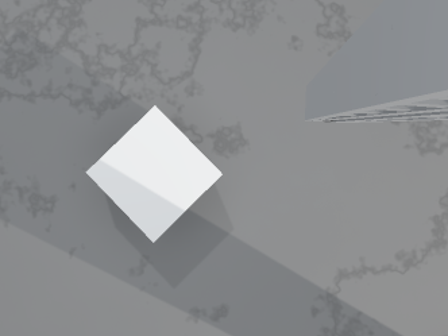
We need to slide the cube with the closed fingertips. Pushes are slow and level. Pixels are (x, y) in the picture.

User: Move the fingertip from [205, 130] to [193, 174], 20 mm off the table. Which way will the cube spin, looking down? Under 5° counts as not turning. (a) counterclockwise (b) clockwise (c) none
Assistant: b
